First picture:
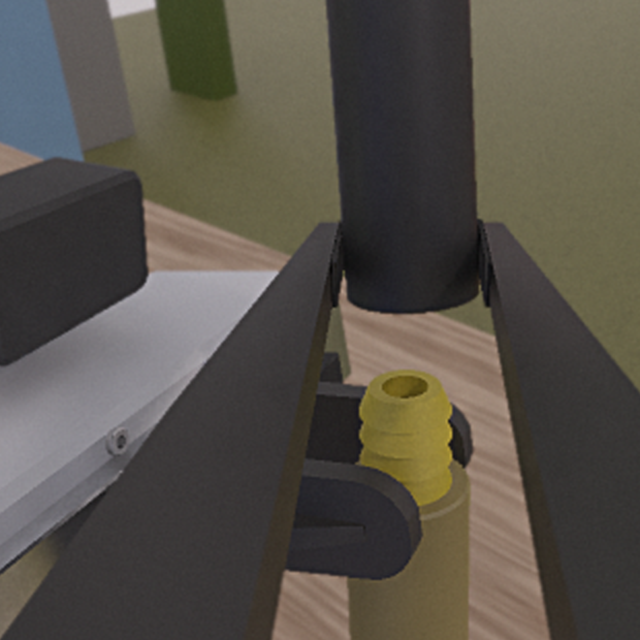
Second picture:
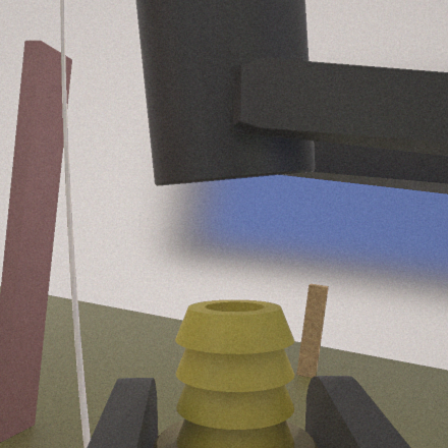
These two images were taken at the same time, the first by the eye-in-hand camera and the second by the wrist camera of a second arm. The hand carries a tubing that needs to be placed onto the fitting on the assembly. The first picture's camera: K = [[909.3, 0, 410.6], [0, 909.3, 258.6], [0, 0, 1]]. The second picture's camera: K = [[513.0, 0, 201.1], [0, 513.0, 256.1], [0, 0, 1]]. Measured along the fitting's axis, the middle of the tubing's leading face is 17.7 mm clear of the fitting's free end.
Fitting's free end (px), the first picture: (405, 386)
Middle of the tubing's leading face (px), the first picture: (413, 294)
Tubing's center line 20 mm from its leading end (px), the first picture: (407, 175)
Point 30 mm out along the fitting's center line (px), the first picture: (402, 222)
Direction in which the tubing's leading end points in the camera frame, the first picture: [0.05, 0.97, 0.25]
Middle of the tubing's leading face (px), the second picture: (234, 178)
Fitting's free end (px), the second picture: (234, 306)
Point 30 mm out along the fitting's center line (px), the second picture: (233, 85)
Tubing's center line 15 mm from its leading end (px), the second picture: (225, 67)
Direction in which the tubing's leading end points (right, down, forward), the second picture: [0.09, 0.99, 0.14]
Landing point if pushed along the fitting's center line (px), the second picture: (234, 304)
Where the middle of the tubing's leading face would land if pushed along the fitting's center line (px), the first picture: (414, 388)
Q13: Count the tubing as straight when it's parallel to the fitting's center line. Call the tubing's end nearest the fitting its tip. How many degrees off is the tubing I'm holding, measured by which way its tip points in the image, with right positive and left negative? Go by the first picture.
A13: 2°
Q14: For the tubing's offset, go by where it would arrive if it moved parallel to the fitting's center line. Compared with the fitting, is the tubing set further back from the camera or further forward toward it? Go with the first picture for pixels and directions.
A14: Further forward
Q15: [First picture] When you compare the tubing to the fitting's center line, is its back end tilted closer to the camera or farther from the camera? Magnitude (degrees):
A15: 6 degrees farther
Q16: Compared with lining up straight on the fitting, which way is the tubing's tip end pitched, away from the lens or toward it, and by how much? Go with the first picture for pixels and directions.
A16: Toward the lens, 6°
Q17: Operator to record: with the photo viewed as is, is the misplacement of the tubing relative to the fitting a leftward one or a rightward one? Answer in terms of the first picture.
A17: Rightward
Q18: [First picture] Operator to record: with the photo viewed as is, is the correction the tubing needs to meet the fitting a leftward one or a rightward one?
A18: Leftward
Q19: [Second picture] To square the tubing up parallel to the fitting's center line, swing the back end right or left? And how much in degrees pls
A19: 4 degrees right
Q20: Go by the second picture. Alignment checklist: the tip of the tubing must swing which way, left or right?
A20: left
